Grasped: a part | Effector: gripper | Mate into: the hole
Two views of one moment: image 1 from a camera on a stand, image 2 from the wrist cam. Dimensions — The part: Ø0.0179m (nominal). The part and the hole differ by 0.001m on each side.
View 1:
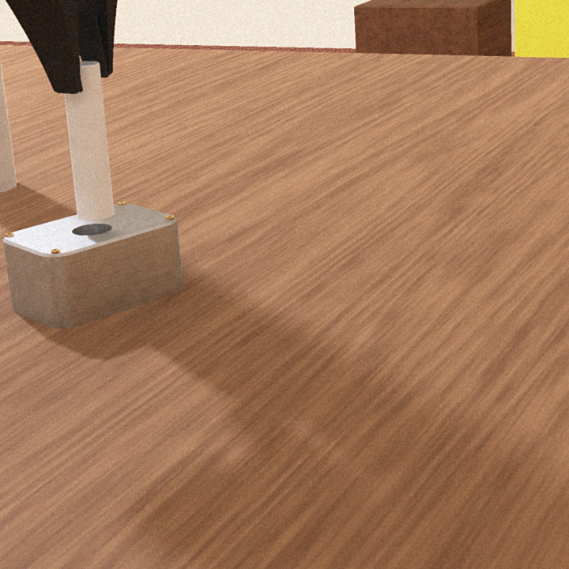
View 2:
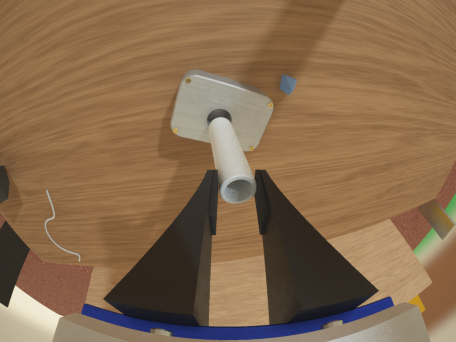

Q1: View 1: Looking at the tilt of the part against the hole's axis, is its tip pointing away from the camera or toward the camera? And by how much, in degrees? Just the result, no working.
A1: Toward, 1°
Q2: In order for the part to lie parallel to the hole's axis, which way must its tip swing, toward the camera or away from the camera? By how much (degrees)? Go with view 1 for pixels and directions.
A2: Away, 1°
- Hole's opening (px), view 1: (92, 229)
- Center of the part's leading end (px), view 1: (96, 215)
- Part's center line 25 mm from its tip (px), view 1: (90, 165)
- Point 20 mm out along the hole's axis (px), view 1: (87, 190)
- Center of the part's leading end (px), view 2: (220, 128)
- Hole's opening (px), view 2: (219, 120)
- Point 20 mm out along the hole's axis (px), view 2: (222, 130)
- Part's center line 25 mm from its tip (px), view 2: (224, 142)
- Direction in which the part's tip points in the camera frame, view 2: [-0.15, -0.57, 0.81]
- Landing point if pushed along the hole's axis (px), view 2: (219, 124)
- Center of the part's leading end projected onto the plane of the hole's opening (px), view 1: (97, 230)
